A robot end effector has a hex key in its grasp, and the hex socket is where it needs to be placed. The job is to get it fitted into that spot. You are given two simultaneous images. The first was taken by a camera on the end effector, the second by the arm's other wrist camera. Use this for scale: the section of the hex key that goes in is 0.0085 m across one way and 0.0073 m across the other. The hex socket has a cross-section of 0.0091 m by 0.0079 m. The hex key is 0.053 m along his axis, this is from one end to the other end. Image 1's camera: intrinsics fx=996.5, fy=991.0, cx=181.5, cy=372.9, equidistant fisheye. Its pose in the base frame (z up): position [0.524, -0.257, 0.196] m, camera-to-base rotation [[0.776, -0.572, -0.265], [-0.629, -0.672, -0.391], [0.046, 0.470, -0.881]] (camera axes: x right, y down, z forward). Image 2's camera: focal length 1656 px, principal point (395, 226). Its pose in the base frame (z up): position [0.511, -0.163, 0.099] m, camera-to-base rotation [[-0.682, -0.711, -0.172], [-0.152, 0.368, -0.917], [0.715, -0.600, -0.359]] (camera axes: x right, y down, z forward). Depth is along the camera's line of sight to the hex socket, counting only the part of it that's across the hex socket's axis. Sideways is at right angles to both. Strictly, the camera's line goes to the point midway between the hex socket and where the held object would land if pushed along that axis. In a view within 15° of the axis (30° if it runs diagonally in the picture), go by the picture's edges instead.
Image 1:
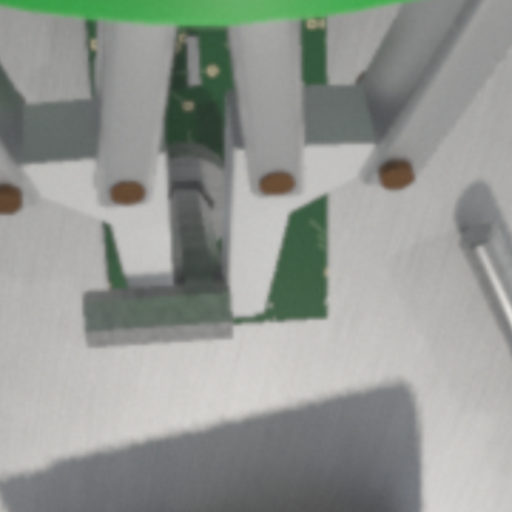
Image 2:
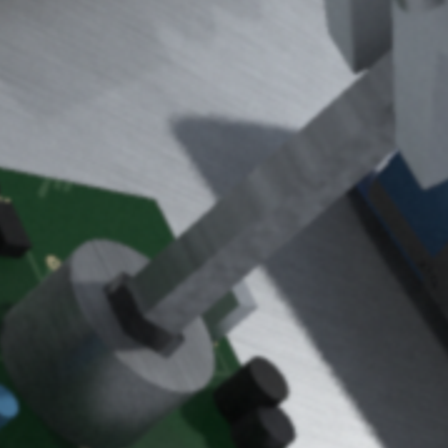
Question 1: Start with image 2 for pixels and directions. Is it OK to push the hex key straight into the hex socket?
Yes. It's lined up and straight, so guide it straight in.
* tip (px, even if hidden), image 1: (186, 207)
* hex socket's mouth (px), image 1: (186, 204)
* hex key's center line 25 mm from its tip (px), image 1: (193, 254)
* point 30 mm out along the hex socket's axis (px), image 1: (195, 261)
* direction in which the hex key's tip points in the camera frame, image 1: [-0.04, -0.47, 0.88]
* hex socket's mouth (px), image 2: (144, 314)
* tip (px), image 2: (155, 305)
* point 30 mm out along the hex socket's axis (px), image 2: (353, 132)
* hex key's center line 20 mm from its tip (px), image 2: (292, 186)
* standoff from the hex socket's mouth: 1.6 mm
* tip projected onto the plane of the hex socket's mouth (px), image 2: (144, 314)
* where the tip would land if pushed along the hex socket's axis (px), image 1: (186, 204)
